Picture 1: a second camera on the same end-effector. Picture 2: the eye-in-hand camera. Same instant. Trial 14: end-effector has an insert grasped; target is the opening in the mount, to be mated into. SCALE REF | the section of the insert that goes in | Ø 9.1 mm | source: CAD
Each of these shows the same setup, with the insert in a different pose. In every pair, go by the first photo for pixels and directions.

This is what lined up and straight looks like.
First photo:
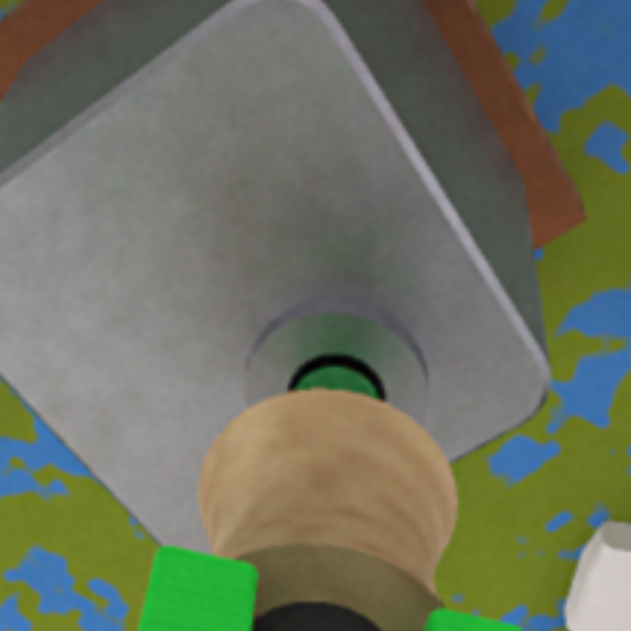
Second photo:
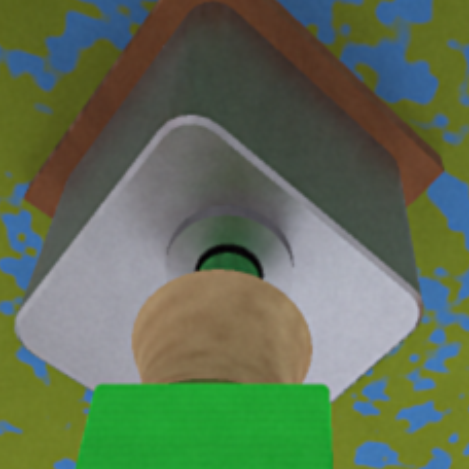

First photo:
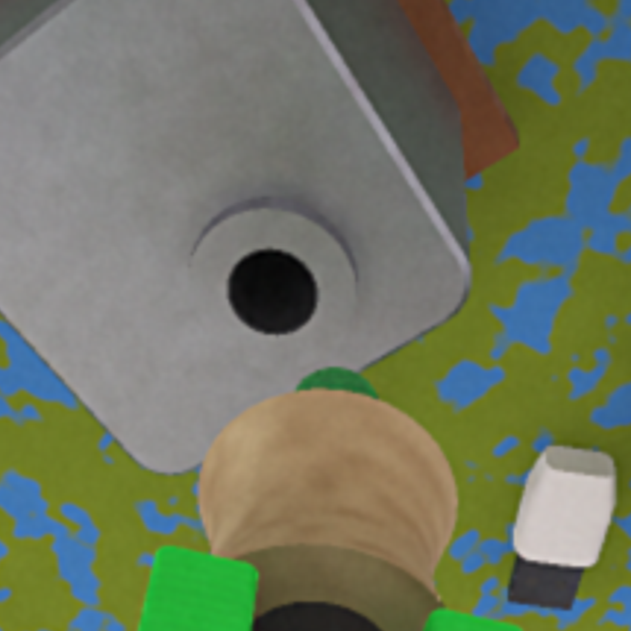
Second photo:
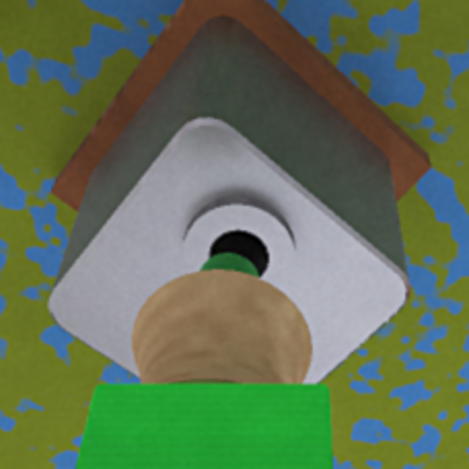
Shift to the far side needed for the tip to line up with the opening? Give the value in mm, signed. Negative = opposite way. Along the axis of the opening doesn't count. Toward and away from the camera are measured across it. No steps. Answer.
-1

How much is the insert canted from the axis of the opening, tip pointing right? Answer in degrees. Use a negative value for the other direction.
0

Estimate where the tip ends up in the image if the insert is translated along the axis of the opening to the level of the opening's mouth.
(343, 309)

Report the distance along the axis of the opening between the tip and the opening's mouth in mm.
21 mm

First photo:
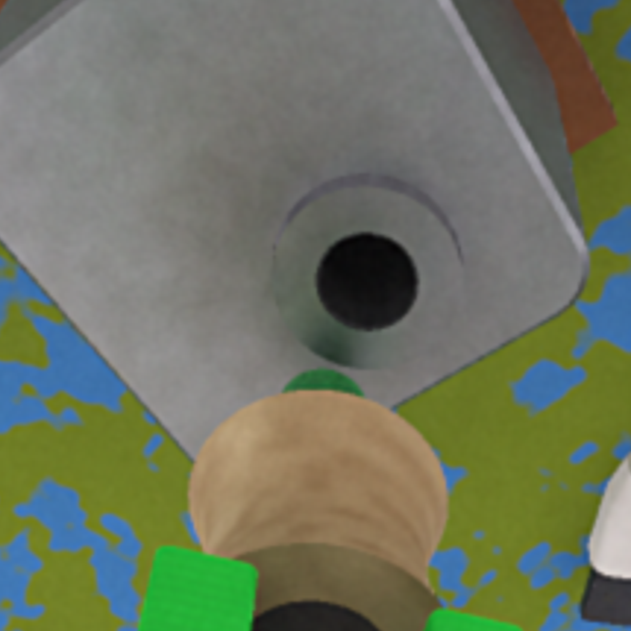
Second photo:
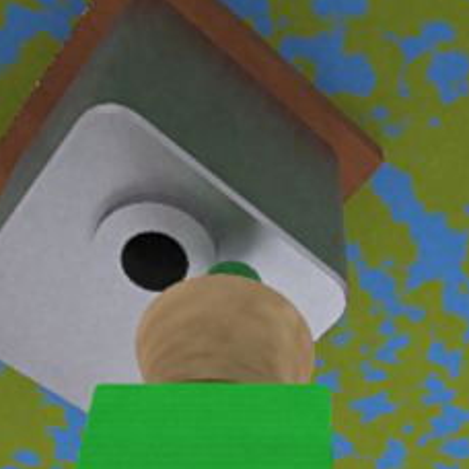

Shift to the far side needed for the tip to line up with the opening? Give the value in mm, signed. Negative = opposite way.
-12

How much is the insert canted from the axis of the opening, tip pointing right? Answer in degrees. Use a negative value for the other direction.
-2

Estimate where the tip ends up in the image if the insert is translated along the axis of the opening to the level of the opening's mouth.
(325, 383)

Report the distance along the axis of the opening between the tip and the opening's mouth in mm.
5 mm

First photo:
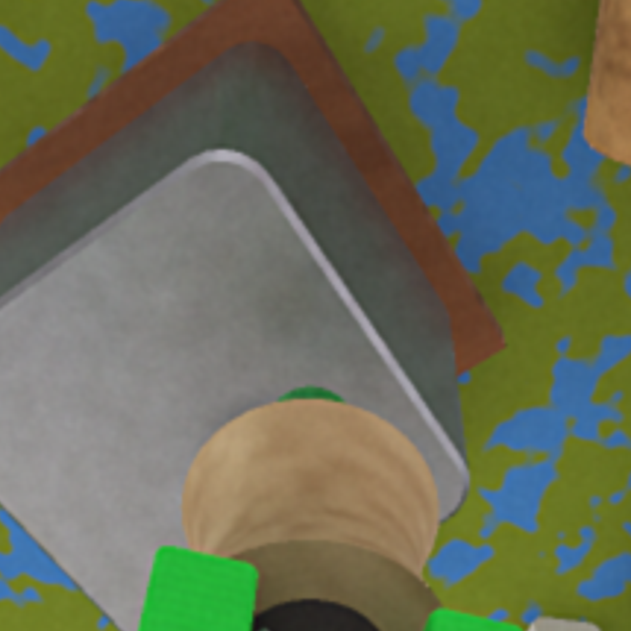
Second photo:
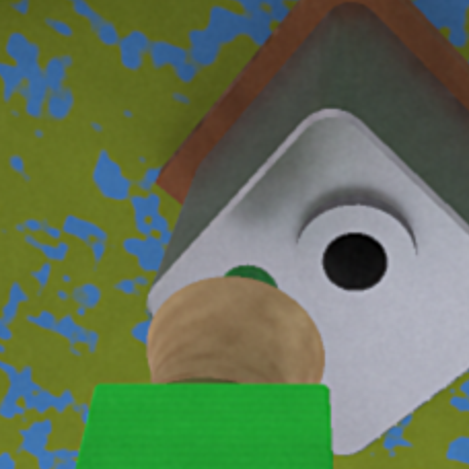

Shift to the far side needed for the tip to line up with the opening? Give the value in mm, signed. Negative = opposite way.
15

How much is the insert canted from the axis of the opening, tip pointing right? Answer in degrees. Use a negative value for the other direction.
-2

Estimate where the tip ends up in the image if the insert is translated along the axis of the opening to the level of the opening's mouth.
(314, 381)

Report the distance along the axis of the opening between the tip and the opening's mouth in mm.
11 mm
